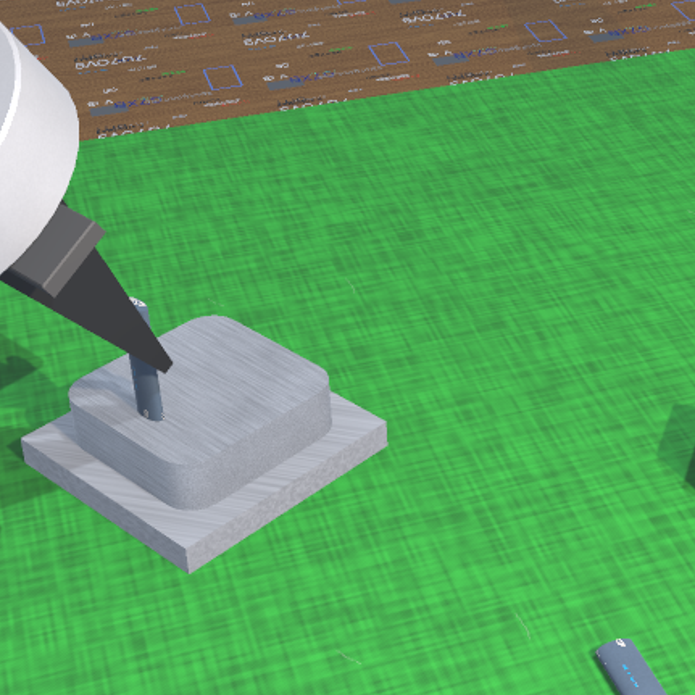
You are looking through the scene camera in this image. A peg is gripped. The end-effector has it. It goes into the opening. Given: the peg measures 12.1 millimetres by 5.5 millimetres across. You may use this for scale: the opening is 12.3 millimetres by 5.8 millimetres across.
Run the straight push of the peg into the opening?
Yes. It's lined up and straight, so slide it straight in.

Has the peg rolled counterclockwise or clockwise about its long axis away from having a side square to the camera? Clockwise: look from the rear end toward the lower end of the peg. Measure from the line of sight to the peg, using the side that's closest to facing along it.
Counterclockwise

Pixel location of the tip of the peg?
(150, 412)

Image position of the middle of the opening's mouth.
(150, 413)

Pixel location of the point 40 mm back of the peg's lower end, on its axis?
(134, 311)

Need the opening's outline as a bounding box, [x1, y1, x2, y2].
[136, 405, 164, 421]

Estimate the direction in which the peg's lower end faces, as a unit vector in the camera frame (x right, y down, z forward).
[0.00, 0.86, 0.50]

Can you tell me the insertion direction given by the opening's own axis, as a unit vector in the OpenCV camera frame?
[-0.01, 0.87, 0.50]

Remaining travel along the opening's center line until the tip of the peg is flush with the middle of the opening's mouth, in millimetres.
0 mm

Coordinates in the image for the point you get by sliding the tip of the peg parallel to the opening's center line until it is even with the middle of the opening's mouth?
(150, 413)
